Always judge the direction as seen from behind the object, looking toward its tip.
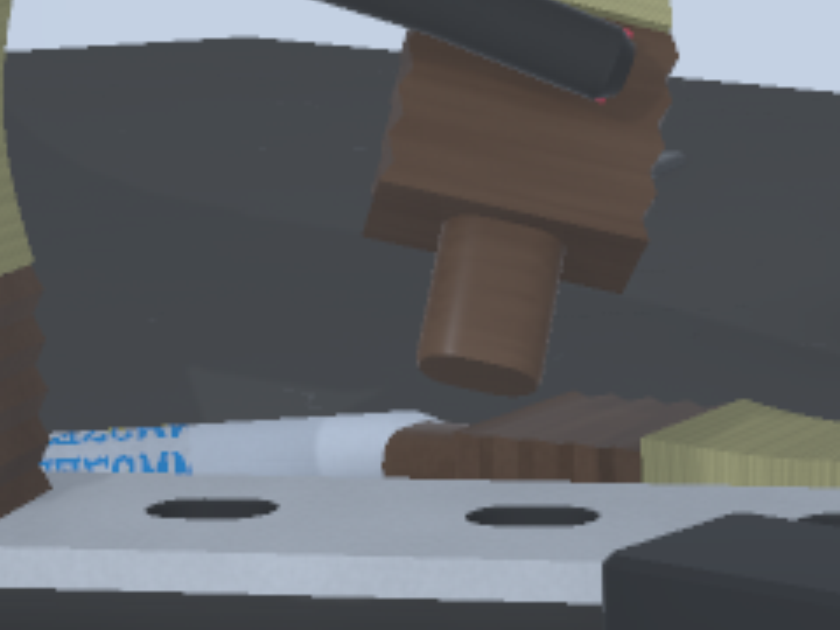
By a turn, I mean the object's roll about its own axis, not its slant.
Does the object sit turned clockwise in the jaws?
yes
